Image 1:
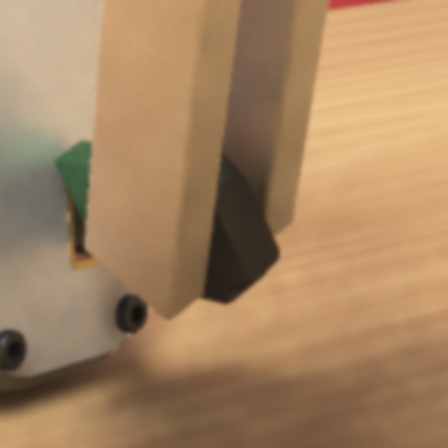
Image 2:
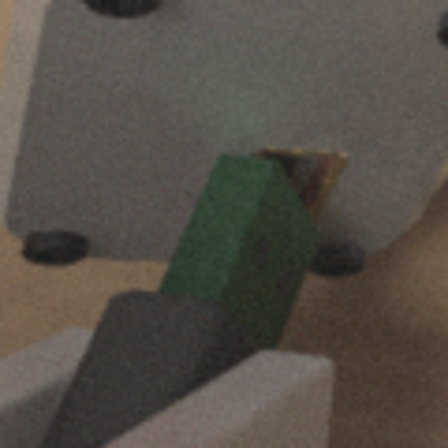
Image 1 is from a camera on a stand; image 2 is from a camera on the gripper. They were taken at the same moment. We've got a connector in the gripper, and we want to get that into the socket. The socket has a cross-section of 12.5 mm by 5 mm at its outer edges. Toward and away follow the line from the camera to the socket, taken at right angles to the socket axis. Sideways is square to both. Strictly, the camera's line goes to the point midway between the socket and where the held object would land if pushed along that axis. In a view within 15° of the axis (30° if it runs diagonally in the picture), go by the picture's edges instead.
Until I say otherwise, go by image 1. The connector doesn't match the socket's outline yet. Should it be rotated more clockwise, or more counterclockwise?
It should be rotated more clockwise.
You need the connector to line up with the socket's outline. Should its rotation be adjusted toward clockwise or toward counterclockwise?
It should be adjusted toward clockwise.
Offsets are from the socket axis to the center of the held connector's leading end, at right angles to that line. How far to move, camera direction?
1.4 mm away from the camera.
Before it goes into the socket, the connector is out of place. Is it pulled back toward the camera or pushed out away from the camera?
Pulled back
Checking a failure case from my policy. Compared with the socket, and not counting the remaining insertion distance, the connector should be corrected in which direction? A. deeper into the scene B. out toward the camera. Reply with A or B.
A
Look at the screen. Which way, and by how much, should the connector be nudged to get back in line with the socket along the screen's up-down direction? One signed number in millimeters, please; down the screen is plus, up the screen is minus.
+1.3 mm
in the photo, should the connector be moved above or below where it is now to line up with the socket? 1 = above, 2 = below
2
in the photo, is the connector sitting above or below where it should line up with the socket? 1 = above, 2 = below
1
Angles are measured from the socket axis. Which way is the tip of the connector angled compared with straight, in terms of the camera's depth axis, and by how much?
Away from the camera, 15°
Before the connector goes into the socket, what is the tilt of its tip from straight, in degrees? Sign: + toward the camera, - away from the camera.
-15°
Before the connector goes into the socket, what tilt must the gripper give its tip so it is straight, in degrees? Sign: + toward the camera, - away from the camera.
+15°
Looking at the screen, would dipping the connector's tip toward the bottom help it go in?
Yes
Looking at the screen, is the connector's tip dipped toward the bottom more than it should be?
No
